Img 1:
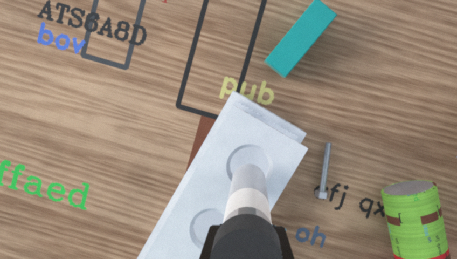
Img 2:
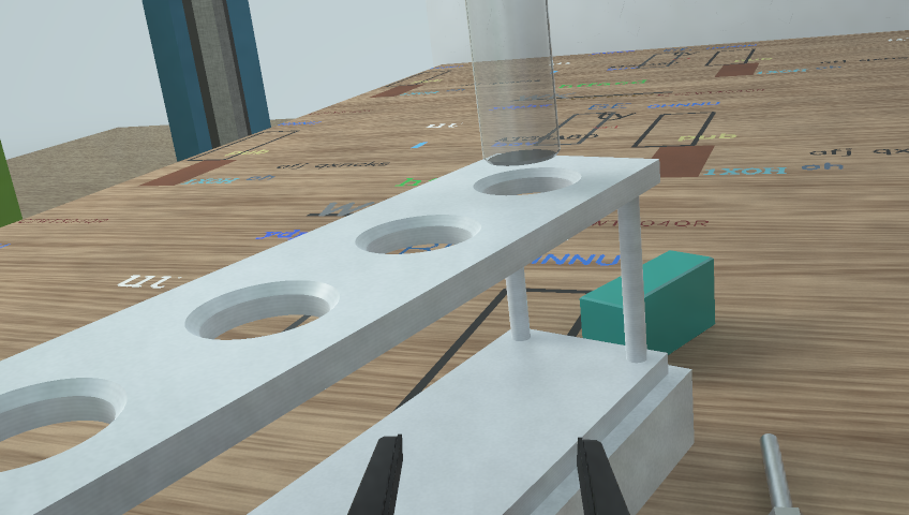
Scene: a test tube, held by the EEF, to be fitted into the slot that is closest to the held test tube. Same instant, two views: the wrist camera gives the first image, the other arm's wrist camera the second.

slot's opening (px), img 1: [249, 167]
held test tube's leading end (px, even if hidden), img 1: [248, 179]
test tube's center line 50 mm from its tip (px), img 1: [248, 206]
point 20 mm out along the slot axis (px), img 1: [249, 175]
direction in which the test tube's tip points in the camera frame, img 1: [0.05, -0.10, 0.99]
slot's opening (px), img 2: [526, 180]
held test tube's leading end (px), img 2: [521, 157]
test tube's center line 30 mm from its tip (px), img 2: [507, 11]
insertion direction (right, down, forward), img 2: [0.11, 0.94, 0.31]
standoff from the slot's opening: 6 mm
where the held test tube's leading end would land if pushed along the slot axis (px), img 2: [524, 186]
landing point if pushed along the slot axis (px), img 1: [248, 177]
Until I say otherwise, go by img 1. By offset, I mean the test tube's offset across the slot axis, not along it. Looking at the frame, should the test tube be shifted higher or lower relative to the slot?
Higher
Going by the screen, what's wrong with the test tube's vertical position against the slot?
It's low
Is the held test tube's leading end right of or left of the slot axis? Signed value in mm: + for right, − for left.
0
